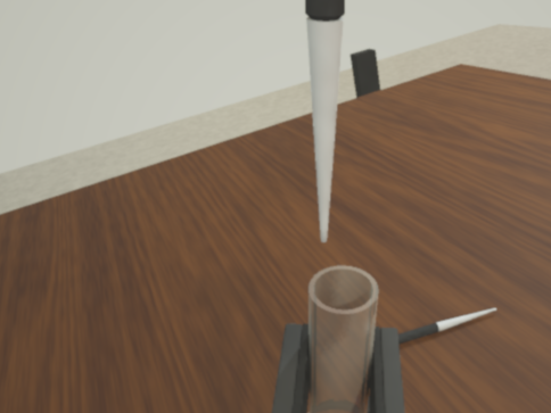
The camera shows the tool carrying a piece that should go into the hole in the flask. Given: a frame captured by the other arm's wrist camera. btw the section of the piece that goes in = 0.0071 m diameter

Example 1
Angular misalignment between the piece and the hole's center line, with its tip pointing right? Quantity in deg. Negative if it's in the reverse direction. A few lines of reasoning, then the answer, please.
Tip at (323, 240)
50 mm back along its center line: (324, 26)
If it were straight, that would be at (326, 28)
The difference has a component of 2.4 px left
At about 5.27 px/mm, that's 2.4 / 5.27 = 0.5 mm
Its tail end leans asin(0.5 / 50) = 1° that way, so its tip points right
Answer: 1

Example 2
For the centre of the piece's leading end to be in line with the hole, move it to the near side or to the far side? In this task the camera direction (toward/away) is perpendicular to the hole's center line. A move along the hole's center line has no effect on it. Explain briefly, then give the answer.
Tip at (323, 240), hole at (343, 288)
Gap along the axis ≈ 11.8 mm
Pushed straight in, it lands at (323, 277)
Its miss has a component of 10.1 px to the far side
Scale that way ≈ 2.7 px/mm
Offset = 10.1 / 2.7 = 3.7 mm
Answer: Near side

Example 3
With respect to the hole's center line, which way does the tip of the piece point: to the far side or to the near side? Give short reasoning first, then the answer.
Tip at (323, 240)
50 mm back along its center line: (324, 26)
If it were straight, that would be at (326, 28)
The difference has a component of 2.2 px to the far side
At about 1.25 px/mm, that's 2.2 / 1.25 = 1.8 mm
Its tail end leans asin(1.8 / 50) = 2° that way, so its tip points to the near side
Answer: Near side
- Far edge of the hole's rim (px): (343, 268)
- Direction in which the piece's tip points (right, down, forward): [-0.02, 0.87, 0.50]
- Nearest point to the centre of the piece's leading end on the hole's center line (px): (345, 250)
